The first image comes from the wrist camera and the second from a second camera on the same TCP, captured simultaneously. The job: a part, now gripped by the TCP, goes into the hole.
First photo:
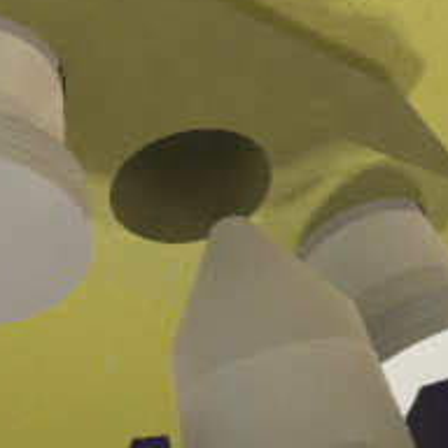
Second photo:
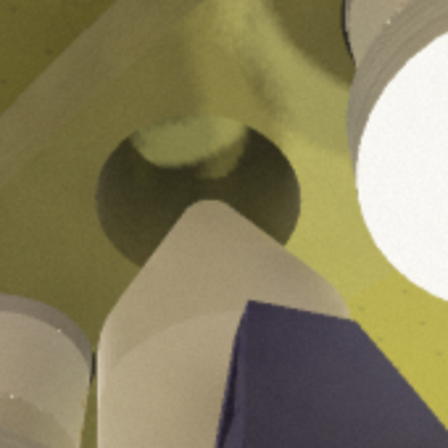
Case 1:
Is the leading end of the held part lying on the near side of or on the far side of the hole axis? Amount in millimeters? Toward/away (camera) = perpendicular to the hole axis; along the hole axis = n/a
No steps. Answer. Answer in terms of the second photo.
near side, 4.1 mm

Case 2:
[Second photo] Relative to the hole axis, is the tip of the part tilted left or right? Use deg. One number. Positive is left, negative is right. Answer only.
+6
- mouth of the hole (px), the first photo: (191, 189)
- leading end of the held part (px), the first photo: (230, 229)
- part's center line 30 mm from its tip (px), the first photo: (277, 387)
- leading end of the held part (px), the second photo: (208, 221)
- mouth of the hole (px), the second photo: (197, 203)
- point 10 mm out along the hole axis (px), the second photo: (194, 249)
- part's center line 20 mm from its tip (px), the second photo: (225, 337)
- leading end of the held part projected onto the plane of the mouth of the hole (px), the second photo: (210, 177)
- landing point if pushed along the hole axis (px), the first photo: (218, 190)
